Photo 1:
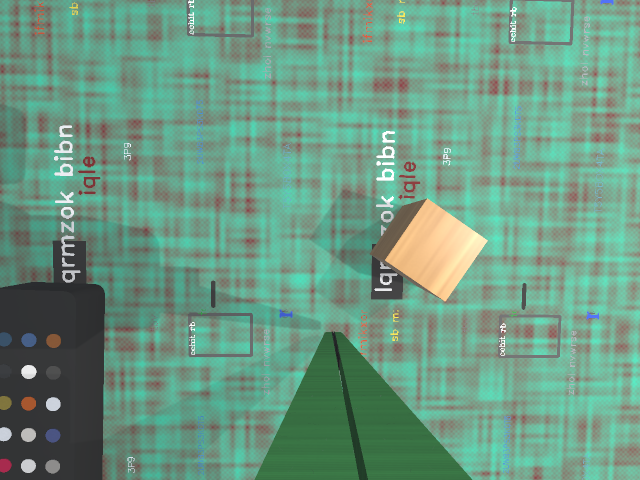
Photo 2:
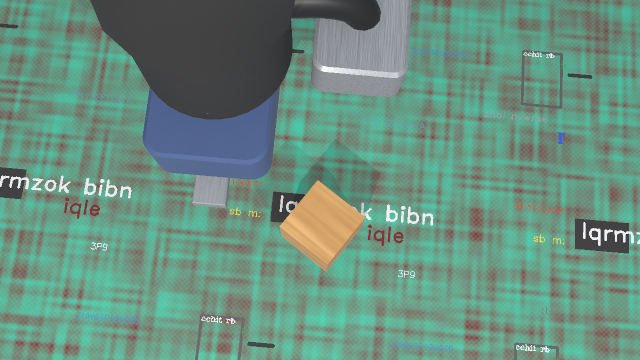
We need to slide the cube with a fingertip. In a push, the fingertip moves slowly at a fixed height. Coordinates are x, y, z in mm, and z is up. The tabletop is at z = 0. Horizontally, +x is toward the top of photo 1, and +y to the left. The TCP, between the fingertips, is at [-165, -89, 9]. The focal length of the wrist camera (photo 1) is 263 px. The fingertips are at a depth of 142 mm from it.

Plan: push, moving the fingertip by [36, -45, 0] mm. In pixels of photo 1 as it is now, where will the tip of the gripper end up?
[416, 269]

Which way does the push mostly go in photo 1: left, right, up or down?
right

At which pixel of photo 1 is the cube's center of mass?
[421, 248]

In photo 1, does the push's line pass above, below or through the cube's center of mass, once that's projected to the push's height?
Below it

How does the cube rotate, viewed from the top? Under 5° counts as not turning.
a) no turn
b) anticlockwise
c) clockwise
b
